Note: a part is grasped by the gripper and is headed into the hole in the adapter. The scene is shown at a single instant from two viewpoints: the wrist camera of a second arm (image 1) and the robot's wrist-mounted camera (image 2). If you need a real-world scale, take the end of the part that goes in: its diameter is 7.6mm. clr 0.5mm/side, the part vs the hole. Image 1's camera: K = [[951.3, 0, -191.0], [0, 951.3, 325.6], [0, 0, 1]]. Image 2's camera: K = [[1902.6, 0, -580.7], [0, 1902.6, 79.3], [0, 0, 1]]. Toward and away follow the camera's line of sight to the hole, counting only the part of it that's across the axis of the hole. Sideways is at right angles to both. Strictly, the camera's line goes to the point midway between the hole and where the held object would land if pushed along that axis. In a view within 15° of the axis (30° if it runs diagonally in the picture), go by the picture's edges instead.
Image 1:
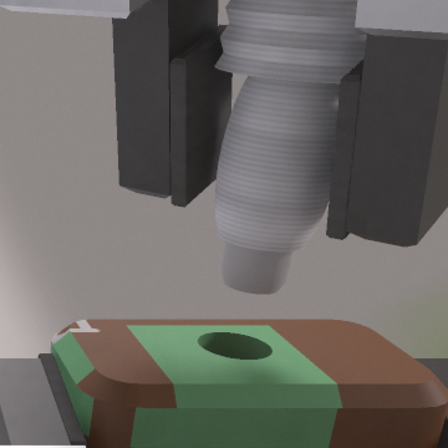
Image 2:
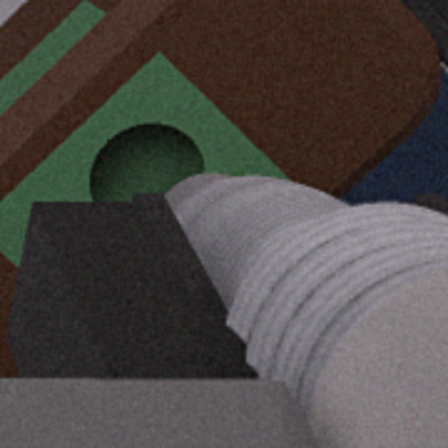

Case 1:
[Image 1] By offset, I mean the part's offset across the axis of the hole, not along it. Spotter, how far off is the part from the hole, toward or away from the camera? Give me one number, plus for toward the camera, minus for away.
+0.7 mm

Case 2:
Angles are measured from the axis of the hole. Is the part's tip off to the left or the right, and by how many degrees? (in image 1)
The left, 2°

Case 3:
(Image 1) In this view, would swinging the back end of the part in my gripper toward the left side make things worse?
No

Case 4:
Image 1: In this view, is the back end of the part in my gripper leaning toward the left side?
No
